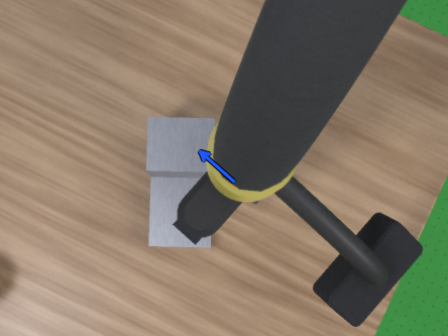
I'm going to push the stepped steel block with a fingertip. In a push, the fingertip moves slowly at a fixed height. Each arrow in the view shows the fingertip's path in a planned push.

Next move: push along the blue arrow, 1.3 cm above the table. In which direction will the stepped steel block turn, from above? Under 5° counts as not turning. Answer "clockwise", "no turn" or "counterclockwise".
counterclockwise
